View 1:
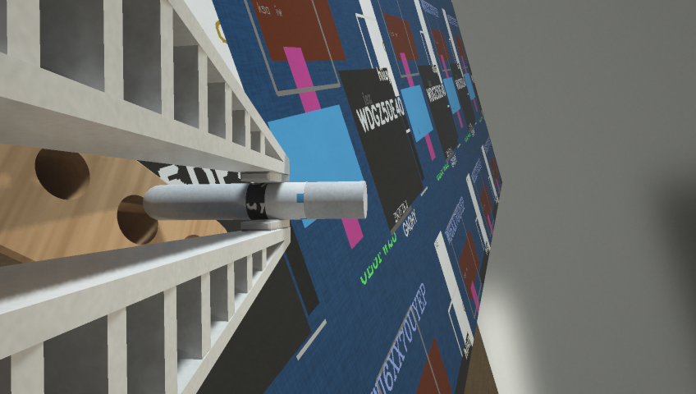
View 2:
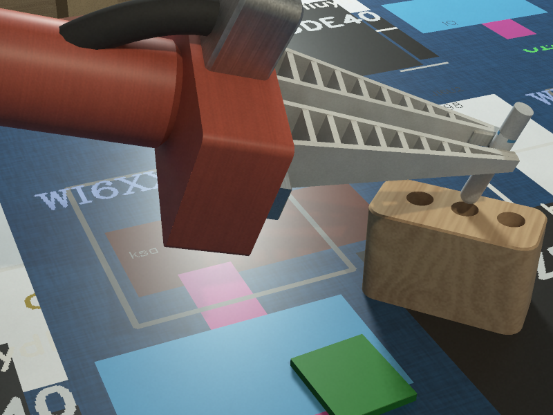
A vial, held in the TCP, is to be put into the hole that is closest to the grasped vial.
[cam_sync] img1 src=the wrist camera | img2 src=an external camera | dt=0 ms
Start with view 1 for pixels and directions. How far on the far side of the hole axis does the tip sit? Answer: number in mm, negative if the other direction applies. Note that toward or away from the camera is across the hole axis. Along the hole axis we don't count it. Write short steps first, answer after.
View 1: tip at (145, 202), hole at (138, 219)
View 2: tip at (465, 201), hole at (464, 208)
Let g be the gap along the axis, d the offset away from view 1's camera, and s the offset downward in view 1
s ≈ -3.3 mm
In view 1 it looks 2.7 mm out along the axis: 0.7 g + 0.72 d + 0.01 s = 2.7
In view 2 it looks 0.0 mm across the axis (right is positive): 0.82 d + 0.57 s = 0.0
Solving: g = 1.5 mm, d = 2.3 mm
So: 2.3
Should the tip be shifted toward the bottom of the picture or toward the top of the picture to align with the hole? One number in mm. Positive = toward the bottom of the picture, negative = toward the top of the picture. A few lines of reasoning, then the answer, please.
Tip at (145, 202), hole at (138, 219)
Gap along the axis ≈ 1.6 mm
Pushed straight in, it lands at (140, 204)
Its miss has a component of 13.8 px toward the top of the picture
Scale that way ≈ 4.18 px/mm
Offset = 13.8 / 4.18 = 3.3 mm
So: 3.3
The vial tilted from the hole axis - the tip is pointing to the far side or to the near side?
Near side
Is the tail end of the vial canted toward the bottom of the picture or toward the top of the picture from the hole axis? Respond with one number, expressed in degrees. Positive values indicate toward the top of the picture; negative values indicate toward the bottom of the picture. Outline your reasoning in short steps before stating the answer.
Tip at (145, 202)
50 mm back along its center line: (351, 200)
If it were straight, that would be at (327, 146)
The difference has a component of 60.9 px toward the bottom of the picture
At about 4.66 px/mm, that's 60.9 / 4.66 = 13.1 mm
Its tail end leans asin(13.1 / 50) = 15° that way, so its tip points toward the top of the picture
So: -15
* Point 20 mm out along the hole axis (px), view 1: (203, 200)
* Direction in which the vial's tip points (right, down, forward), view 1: [-0.99, 0.01, 0.13]
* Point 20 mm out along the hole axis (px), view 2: (470, 169)
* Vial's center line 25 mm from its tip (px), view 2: (492, 159)
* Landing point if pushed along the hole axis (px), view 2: (465, 204)
